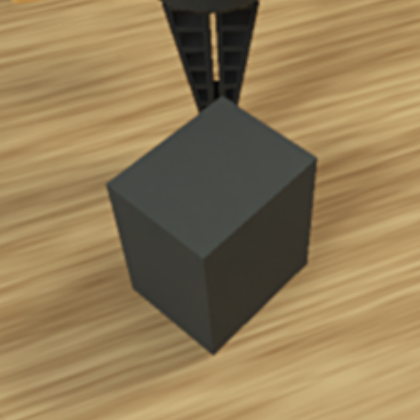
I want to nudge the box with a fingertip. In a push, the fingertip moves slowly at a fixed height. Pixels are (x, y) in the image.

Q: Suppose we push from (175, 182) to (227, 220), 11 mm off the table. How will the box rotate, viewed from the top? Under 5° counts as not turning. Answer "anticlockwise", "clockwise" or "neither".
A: clockwise
